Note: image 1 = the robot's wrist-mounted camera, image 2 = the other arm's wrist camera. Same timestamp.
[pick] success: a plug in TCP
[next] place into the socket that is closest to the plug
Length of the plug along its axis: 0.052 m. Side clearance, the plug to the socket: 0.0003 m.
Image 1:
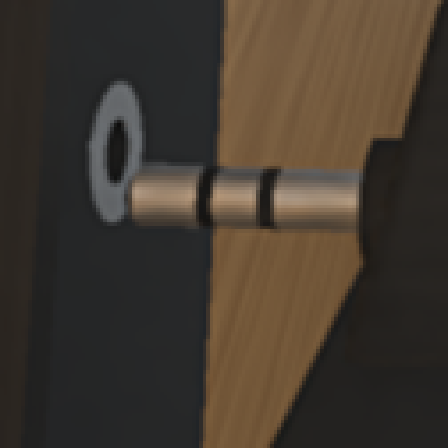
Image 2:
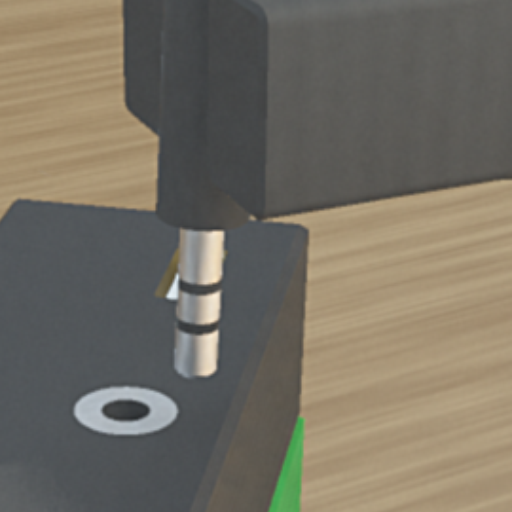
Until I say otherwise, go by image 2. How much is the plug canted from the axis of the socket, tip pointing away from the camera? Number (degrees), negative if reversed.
-1
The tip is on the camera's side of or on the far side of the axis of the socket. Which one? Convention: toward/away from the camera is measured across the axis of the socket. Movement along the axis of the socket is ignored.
Far side
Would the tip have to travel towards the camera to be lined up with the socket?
Yes
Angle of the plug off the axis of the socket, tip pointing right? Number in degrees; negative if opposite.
-1
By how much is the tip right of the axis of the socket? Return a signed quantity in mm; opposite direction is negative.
6
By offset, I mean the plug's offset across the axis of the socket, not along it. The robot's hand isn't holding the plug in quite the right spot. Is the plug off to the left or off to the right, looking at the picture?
It's off to the right.
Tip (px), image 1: [133, 194]
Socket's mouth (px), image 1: [116, 151]
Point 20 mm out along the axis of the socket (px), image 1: [442, 156]
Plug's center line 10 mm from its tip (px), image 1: [304, 200]
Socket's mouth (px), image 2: [125, 410]
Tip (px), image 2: [194, 372]
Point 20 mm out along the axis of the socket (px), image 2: [126, 184]
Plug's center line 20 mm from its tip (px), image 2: [206, 142]
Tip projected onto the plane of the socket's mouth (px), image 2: [194, 404]
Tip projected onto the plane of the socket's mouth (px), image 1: [81, 193]
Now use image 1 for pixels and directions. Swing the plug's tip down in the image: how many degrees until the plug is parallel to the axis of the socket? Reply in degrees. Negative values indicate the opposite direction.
1
